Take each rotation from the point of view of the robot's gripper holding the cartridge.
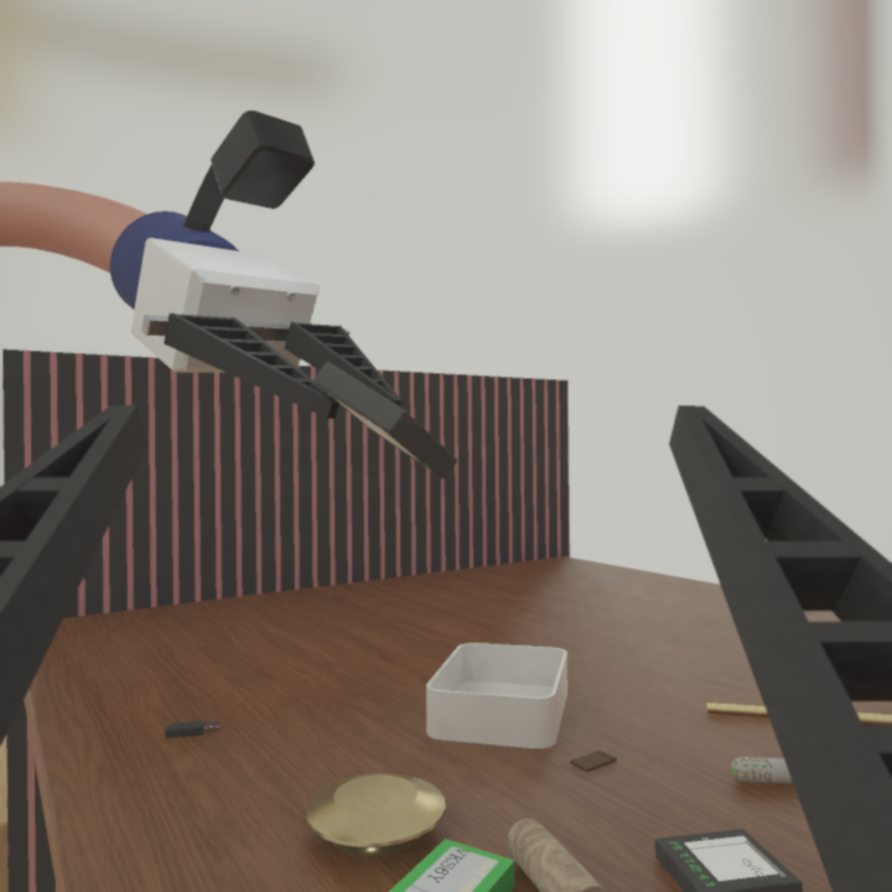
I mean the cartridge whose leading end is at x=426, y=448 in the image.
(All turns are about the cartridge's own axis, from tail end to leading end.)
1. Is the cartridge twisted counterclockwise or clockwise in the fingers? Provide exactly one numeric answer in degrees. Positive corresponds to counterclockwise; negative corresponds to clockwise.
31

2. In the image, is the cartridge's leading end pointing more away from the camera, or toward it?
toward
